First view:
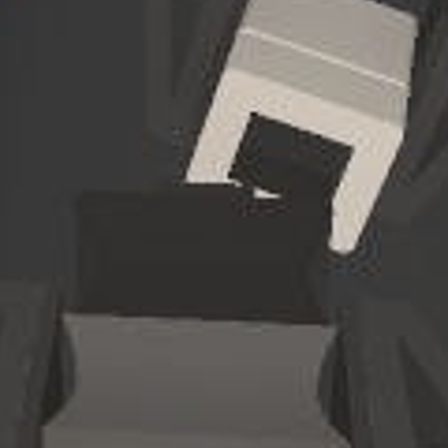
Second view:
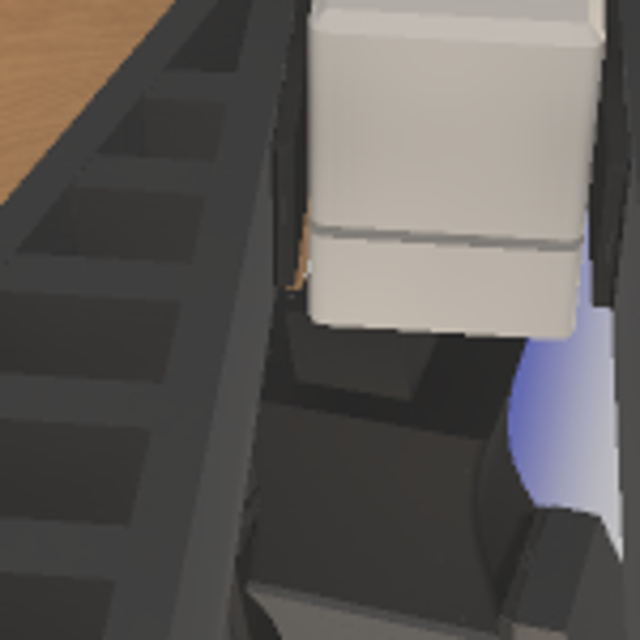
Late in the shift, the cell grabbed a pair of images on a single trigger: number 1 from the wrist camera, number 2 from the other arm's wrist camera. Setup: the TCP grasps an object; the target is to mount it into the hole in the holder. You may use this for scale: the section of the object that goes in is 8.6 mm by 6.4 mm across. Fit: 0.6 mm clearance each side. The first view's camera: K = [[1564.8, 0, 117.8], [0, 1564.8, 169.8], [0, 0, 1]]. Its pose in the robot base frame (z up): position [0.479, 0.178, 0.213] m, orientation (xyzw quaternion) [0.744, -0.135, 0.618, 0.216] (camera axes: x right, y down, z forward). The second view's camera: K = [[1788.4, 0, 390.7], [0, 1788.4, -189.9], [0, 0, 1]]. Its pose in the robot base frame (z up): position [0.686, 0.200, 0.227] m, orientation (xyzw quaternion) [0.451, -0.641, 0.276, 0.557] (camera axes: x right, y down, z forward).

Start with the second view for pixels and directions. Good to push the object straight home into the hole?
Not yet. Swing the object's rear end 7.5 degrees to the left and 3.8 degrees away from the viewer, pivoting on its tip. Twist it 15.2 degrees clockwise, as seen from its rear end. Move the object 5.9 mm to the right and 3.4 mm toward the viewer. Then slide it straight in.
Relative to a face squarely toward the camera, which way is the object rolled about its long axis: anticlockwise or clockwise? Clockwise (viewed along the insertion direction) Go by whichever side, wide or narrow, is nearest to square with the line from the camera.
Anticlockwise
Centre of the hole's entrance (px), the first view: (289, 163)
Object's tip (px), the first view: (203, 212)
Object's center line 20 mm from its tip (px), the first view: (198, 346)
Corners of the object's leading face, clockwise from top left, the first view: (158, 180), (252, 184), (248, 243), (156, 239)
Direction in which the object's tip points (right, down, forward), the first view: [0.07, -0.50, 0.87]
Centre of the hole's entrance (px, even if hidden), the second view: (445, 249)
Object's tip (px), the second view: (358, 289)
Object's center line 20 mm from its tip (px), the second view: (388, 495)
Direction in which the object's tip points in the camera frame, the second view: [-0.11, -0.89, -0.44]
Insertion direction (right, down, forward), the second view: [0.02, -0.86, -0.51]
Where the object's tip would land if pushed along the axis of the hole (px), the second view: (359, 210)
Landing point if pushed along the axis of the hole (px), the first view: (217, 169)
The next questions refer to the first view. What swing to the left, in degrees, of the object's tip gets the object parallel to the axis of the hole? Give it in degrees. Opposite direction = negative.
-7.9
